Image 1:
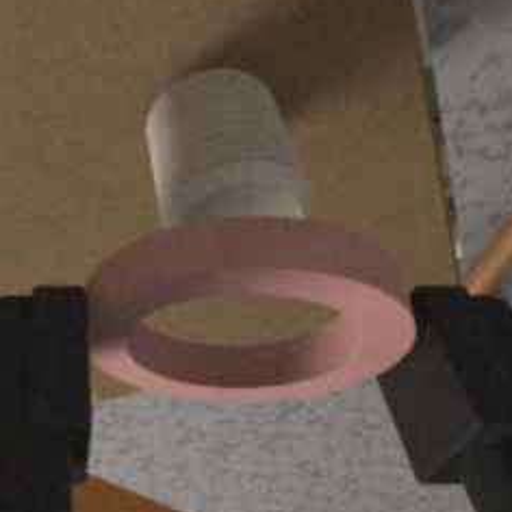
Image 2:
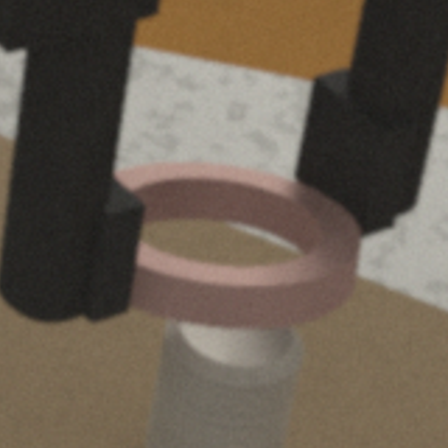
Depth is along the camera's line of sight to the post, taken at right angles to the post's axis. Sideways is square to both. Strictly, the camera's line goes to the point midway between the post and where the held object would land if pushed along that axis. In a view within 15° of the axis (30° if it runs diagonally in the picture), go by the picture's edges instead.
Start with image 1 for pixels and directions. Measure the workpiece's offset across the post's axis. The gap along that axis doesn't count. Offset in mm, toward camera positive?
-7.2 mm

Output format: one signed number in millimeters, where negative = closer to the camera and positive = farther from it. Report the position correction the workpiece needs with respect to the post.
-7.2

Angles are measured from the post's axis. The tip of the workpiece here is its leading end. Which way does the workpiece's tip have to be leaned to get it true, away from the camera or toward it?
Away

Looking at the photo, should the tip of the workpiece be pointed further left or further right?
It should be pointed further left.

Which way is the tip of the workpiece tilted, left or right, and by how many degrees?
Right, 8 degrees

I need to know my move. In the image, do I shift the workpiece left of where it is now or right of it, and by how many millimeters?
Right of it, 3.1 mm

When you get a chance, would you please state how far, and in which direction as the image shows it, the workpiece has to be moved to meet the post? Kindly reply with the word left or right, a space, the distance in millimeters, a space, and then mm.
right 3.1 mm
